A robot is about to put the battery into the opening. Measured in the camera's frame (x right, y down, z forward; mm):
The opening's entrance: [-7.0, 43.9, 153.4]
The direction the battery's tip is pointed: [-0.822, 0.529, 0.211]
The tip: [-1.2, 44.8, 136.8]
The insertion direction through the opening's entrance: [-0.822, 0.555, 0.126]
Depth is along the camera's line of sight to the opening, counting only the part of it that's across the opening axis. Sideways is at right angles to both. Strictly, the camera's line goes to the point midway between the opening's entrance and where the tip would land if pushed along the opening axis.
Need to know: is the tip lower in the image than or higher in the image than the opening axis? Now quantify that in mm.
8 mm lower
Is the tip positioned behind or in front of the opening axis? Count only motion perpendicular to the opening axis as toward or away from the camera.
in front
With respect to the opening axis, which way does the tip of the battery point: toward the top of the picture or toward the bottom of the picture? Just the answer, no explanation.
up
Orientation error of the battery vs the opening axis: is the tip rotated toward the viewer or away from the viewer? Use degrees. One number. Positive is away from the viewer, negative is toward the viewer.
5
